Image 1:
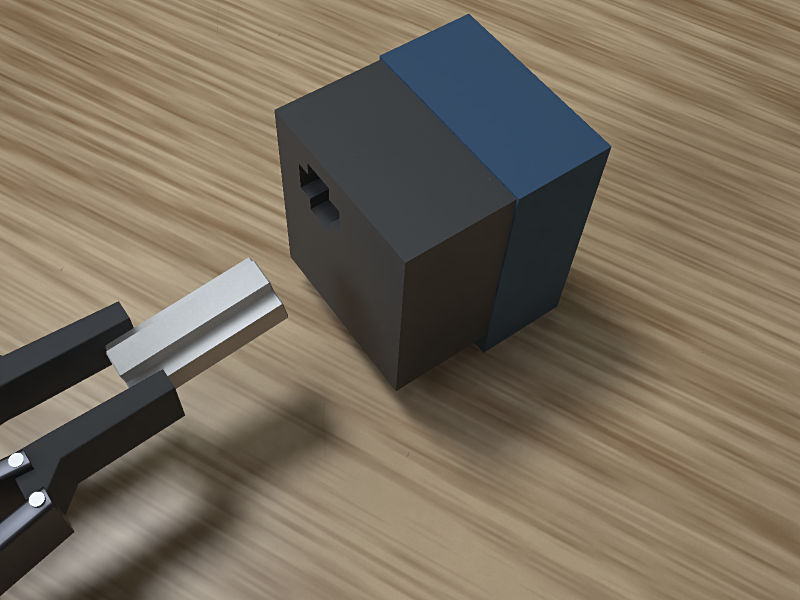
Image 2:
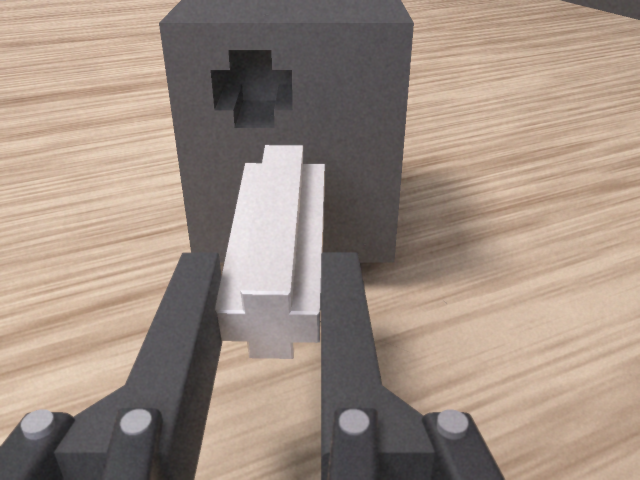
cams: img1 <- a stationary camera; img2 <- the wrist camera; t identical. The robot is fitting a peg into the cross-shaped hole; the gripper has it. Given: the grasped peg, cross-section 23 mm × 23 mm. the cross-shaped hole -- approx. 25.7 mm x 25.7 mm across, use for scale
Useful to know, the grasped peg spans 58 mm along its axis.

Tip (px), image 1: (269, 286)
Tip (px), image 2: (285, 177)
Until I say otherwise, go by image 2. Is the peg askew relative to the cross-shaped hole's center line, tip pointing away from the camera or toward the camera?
Toward
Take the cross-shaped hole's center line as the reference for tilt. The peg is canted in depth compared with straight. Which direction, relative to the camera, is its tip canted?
Toward the camera
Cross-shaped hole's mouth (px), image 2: (252, 90)
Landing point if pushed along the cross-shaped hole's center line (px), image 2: (289, 138)
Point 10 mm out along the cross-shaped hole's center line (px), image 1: (295, 211)
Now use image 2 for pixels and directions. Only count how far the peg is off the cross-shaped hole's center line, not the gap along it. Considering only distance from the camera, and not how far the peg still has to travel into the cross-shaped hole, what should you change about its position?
Move it closer to the camera
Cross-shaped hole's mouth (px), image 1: (319, 199)
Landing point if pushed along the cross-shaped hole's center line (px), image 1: (338, 249)
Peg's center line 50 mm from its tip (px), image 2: (271, 302)
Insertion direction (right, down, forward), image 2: [0.00, -0.54, 0.84]
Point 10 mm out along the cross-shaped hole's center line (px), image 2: (249, 101)
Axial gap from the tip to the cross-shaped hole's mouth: 29.0 mm
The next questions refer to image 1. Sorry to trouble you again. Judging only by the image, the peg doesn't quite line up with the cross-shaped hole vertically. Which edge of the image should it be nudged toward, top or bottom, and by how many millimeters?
Top, 18.8 mm
